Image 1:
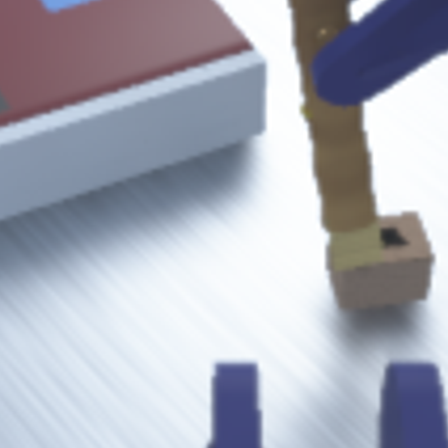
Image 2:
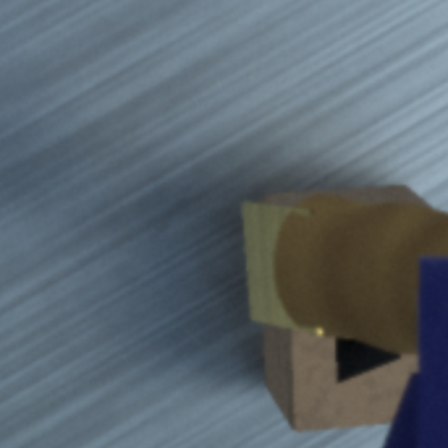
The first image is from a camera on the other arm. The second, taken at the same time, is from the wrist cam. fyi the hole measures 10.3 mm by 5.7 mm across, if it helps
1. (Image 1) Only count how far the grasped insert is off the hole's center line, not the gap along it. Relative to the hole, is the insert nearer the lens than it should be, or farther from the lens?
Nearer

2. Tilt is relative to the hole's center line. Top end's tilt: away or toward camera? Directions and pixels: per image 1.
away

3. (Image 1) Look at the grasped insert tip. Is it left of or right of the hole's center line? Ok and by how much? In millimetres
4.4 mm left

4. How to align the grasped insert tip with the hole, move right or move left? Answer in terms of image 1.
right

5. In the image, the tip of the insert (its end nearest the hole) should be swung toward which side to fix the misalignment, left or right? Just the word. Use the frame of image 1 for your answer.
left

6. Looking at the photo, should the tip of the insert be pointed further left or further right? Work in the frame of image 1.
It should be pointed further left.

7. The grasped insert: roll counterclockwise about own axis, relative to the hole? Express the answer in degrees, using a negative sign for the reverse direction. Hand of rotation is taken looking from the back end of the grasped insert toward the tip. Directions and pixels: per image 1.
0
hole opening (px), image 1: (381, 238)
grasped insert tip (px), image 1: (355, 260)
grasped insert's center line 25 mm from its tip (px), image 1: (338, 139)
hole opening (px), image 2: (367, 323)
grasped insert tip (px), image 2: (273, 256)
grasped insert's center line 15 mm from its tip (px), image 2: (367, 272)
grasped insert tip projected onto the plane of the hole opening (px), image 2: (265, 246)
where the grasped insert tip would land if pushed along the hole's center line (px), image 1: (354, 273)

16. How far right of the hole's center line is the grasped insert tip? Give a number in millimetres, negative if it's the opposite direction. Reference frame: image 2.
-8.7

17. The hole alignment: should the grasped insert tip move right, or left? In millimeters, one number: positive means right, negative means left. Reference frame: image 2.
8.7
